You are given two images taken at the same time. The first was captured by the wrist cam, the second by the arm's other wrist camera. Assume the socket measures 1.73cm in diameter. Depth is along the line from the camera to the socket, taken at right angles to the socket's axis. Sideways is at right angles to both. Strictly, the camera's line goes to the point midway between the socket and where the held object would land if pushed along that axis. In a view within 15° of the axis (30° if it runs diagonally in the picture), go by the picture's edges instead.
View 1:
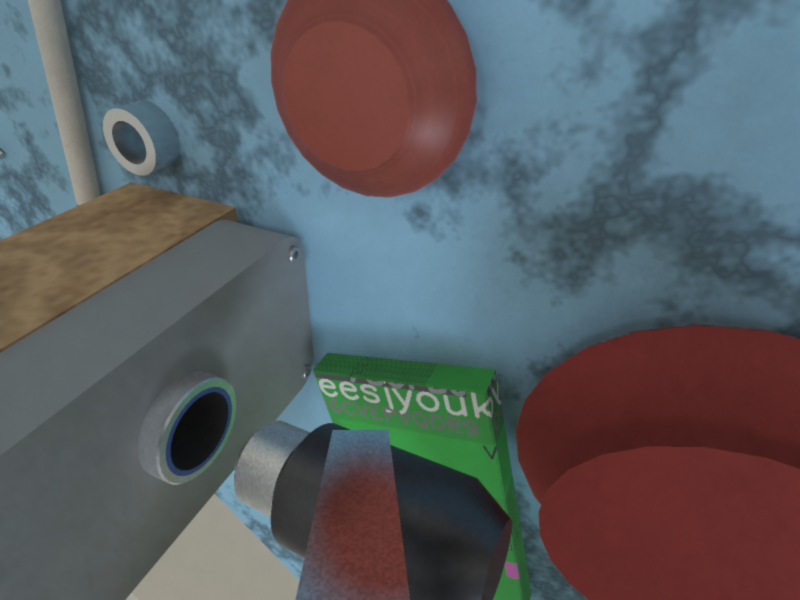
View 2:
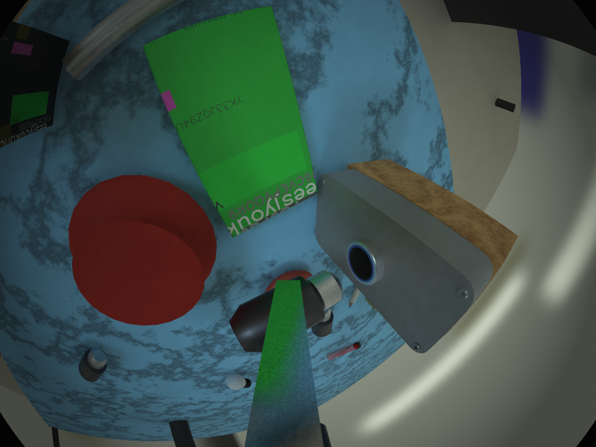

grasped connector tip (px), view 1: [256, 457]
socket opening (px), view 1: [201, 430]
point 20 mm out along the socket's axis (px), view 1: [279, 464]
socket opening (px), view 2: [360, 263]
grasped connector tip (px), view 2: [334, 283]
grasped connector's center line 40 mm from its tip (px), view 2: [257, 326]
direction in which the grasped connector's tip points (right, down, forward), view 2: [0.84, -0.38, 0.37]
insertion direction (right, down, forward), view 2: [0.89, -0.26, 0.38]
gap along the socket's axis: 16.5 mm
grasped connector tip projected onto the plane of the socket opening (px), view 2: [361, 270]
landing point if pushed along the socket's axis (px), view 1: [191, 429]

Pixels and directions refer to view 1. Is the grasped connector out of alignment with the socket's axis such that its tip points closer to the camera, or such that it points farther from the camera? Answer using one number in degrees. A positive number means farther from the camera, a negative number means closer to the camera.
8

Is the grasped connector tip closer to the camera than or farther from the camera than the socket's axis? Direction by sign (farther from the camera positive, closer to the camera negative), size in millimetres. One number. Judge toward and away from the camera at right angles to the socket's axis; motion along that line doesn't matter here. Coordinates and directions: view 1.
-3.6

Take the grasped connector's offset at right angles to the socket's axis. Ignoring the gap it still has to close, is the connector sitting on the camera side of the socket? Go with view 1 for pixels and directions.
Yes

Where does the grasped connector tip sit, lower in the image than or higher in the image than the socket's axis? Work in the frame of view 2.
lower

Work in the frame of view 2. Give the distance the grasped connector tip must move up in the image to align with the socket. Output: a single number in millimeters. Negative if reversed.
3.4
